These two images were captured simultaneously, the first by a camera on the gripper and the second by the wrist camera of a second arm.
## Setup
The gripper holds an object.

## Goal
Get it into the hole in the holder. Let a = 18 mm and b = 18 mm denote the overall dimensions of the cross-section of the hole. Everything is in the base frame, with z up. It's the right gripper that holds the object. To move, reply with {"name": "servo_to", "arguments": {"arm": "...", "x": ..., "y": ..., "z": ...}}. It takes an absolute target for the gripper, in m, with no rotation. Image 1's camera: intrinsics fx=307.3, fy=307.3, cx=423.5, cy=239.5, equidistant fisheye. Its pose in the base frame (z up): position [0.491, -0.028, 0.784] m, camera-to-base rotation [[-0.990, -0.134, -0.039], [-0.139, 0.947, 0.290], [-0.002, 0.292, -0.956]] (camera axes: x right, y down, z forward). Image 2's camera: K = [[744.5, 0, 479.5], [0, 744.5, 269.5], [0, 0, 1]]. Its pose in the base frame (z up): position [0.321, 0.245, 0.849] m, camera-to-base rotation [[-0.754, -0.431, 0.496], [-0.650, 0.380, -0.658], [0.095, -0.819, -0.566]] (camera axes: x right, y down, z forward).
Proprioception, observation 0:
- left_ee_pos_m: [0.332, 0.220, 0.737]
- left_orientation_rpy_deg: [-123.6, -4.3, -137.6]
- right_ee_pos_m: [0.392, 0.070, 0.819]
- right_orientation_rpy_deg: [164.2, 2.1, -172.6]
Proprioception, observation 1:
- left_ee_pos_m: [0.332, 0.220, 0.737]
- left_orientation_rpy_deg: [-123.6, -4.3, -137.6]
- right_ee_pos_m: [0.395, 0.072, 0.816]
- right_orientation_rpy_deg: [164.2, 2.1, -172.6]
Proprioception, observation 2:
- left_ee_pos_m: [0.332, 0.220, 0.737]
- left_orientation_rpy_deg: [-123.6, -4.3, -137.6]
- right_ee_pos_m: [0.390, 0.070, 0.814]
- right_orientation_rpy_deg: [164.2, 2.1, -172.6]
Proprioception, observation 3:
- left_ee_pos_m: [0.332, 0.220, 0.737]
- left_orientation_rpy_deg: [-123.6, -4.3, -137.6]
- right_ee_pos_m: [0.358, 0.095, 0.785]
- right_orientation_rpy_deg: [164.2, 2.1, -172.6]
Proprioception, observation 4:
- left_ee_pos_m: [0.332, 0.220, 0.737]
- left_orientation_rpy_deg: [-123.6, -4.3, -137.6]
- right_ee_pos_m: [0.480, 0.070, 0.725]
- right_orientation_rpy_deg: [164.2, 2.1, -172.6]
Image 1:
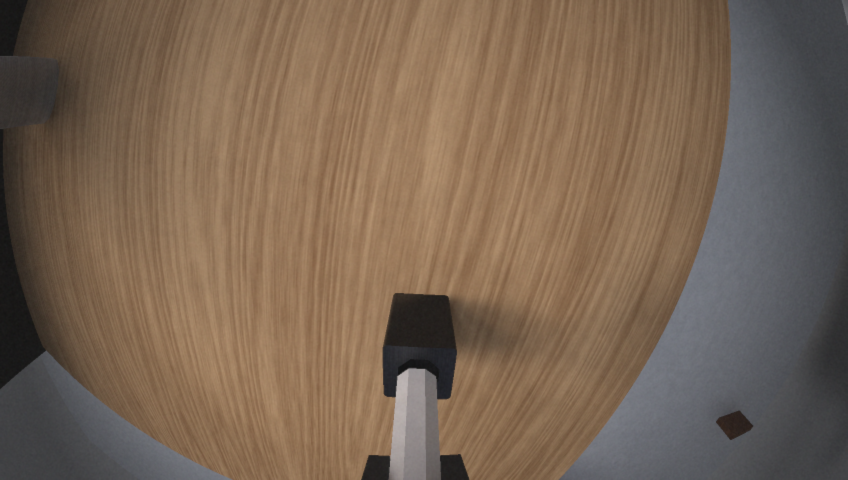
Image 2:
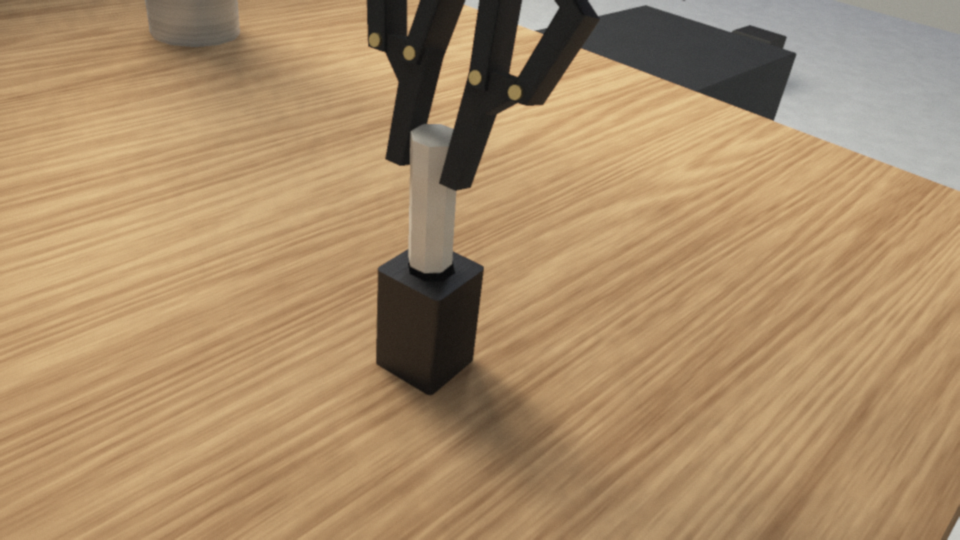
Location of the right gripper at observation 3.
[0.358, 0.095, 0.785]

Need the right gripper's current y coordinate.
0.070 m

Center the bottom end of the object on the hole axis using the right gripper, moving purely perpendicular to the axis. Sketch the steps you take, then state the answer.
Now at [0.480, 0.070, 0.725]
Move by [-0.001, -0.001, 0.000]
x: 0.480 - 0.001 = 0.479
y: 0.070 - 0.001 = 0.069
z: 0.725 + 0.000 = 0.725
=> {"name": "servo_to", "arguments": {"arm": "right", "x": 0.479, "y": 0.069, "z": 0.725}}

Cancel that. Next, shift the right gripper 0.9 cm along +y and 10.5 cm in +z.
{"name": "servo_to", "arguments": {"arm": "right", "x": 0.480, "y": 0.079, "z": 0.830}}

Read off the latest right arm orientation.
[164.2, 2.1, -172.6]
